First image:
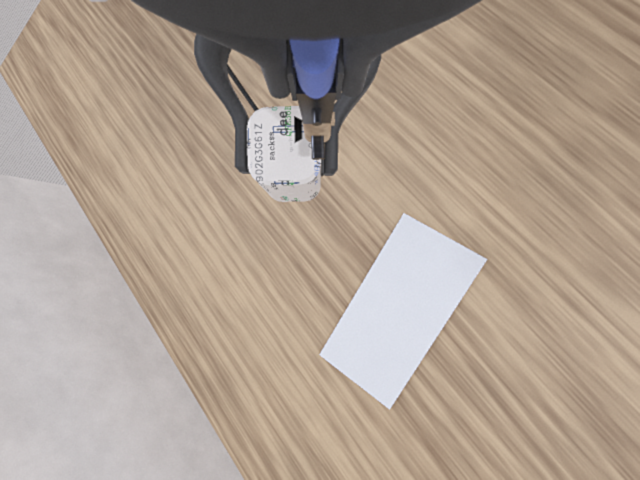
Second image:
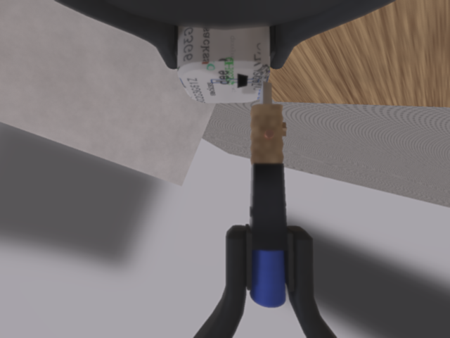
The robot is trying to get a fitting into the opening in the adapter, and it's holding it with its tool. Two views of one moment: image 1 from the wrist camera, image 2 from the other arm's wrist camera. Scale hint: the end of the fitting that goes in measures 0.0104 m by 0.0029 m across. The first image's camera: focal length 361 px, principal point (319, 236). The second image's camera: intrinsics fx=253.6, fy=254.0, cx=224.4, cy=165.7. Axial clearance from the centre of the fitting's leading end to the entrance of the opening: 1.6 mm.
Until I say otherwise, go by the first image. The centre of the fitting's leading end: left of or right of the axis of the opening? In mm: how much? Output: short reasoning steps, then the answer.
Leading end at (317, 131), opening at (298, 129)
Gap along the axis ≈ 1.6 mm
Pushed straight in, it lands at (317, 133)
Its miss has a component of 18.6 px right
Scale that way ≈ 2.52 px/mm
Offset = 18.6 / 2.52 = 7.4 mm
Answer: Right, 7.4 mm
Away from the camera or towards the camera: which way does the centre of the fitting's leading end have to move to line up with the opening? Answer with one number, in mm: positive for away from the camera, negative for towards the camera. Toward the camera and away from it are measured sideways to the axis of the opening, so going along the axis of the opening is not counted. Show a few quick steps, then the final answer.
The first image: leading end at (317, 131), opening at (298, 129)
The second image: leading end at (265, 87), opening at (242, 81)
Let g be the gap along the axis, d the offset away from the first image's camera, and s the offset to the right in the first image
s ≈ 7.4 mm
In the first image it looks -2.1 mm out along the axis: 0.32 g + 0.94 d - 0.07 s = -2.1
In the second image it looks 2.2 mm out along the axis: 0.91 g - 0.4 d - 0.02 s = 2.2
Solving: g = 1.6 mm, d = -2.2 mm
Answer: 2.2
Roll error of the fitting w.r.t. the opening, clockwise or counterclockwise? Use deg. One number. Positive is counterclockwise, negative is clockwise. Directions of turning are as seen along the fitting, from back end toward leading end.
0
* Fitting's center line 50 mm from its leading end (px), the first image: (315, 68)
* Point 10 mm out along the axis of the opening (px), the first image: (296, 120)
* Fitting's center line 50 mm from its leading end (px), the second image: (266, 245)
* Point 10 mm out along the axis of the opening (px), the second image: (242, 111)
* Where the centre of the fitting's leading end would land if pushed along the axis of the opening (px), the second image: (265, 82)
